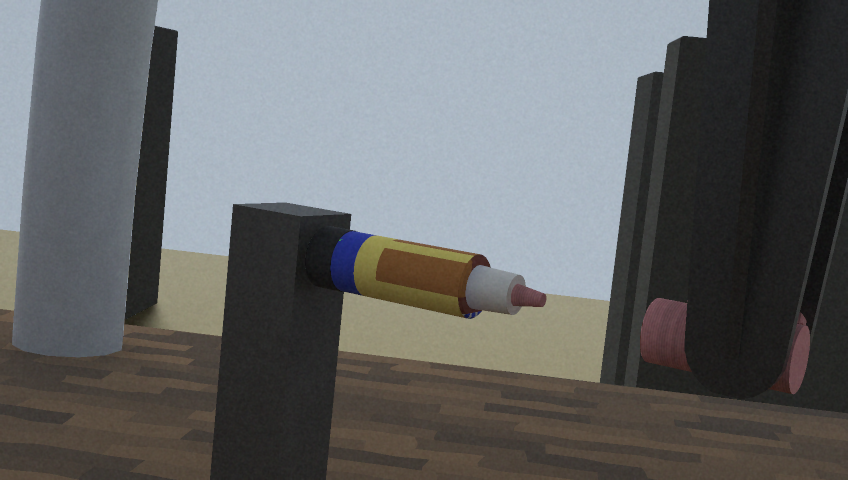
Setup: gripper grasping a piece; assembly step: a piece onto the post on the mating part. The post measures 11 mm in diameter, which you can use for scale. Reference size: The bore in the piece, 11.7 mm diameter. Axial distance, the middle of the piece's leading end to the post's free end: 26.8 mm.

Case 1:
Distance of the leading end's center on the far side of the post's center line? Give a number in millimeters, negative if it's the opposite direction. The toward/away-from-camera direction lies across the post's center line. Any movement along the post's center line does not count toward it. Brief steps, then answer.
Leading end at (652,329), post at (543,300)
Gap along the axis ≈ 26.8 mm
Pushed straight on, it lands at (547,308)
Its miss has a component of 6.2 px farther from the camera
Scale that way ≈ 1.77 px/mm
Offset = 6.2 / 1.77 = 3.5 mm
Answer: +3.5
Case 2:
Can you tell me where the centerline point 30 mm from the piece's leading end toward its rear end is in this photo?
(782,356)
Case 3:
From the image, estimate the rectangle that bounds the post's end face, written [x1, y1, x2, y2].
[540, 293, 546, 307]
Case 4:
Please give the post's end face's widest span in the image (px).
14 px
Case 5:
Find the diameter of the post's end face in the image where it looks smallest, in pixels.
6 px
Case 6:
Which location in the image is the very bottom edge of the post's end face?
(541,307)
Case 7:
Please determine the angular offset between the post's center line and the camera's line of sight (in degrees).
65°
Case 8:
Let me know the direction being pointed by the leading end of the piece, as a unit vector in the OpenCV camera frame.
[-0.84, -0.15, 0.52]
